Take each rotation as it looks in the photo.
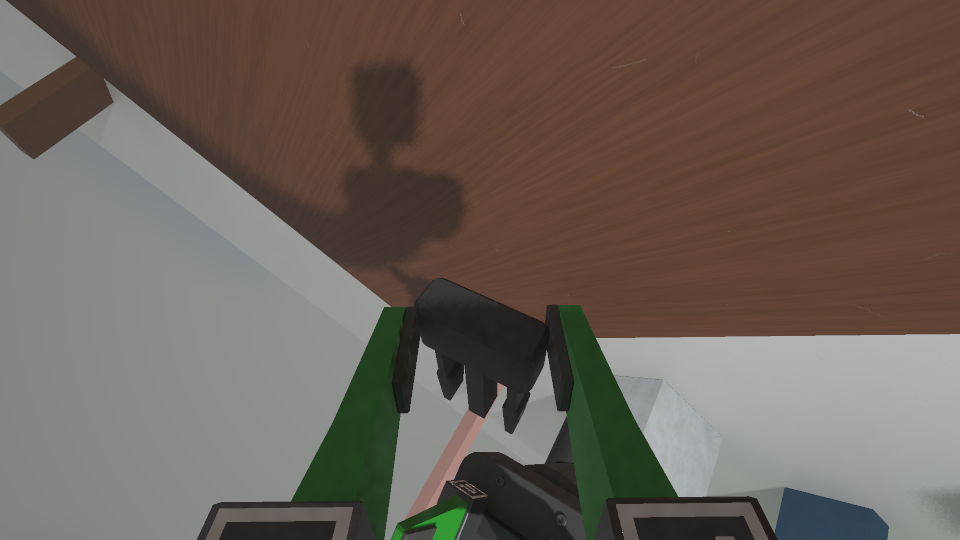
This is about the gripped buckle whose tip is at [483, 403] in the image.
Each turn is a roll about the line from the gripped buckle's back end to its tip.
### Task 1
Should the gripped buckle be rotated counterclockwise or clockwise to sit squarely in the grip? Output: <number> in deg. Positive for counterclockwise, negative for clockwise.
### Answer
30
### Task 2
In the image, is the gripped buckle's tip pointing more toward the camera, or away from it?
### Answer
Away
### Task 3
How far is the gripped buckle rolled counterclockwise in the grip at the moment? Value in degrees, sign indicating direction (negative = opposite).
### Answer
-30
